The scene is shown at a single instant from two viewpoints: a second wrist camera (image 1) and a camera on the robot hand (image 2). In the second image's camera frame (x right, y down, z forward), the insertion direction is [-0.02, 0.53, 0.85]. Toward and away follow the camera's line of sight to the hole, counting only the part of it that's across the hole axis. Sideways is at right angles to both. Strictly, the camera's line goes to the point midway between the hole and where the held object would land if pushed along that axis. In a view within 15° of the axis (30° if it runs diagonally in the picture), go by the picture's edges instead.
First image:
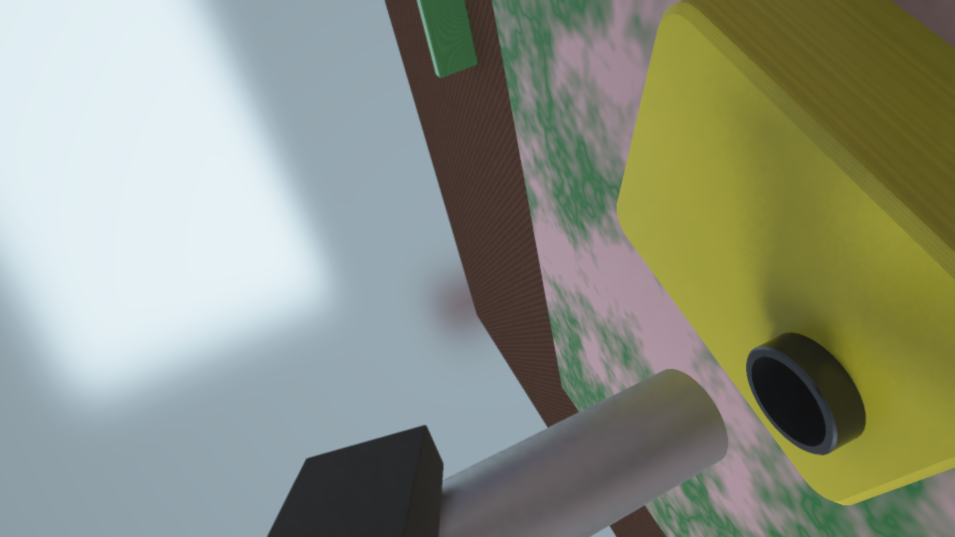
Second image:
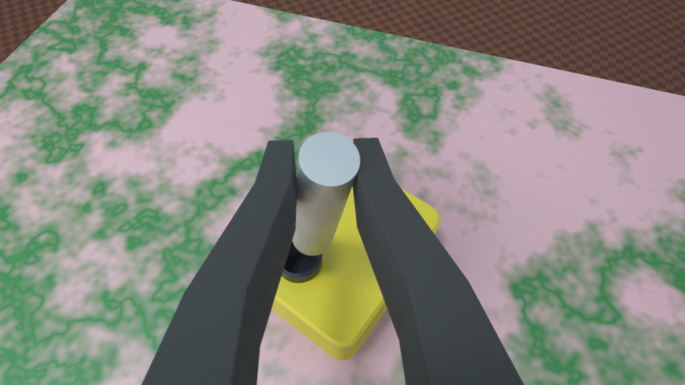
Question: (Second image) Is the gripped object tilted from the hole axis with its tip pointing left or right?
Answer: left
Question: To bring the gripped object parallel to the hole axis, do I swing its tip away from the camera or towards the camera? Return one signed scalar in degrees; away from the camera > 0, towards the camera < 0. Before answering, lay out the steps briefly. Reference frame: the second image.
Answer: Tip at (312, 235)
50 mm back along its center line: (324, 182)
If it were straight, that would be at (305, 162)
The difference has a component of 20.5 px towards the camera
At about 2.74 px/mm, that's 20.5 / 2.74 = 7.5 mm
Its tail end leans asin(7.5 / 50) = 9° that way, so its tip points away from the camera
Answer: -9
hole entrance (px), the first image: (786, 401)
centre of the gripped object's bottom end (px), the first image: (689, 415)
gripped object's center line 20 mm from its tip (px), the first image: (589, 468)
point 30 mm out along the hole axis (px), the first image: (638, 479)
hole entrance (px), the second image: (298, 255)
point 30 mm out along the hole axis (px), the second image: (293, 223)
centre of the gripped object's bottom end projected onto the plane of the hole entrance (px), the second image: (314, 254)
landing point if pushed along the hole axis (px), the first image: (779, 368)
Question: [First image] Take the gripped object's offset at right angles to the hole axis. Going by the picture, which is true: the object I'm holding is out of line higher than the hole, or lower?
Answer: higher
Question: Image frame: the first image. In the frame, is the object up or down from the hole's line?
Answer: It's up from the line in the frame.
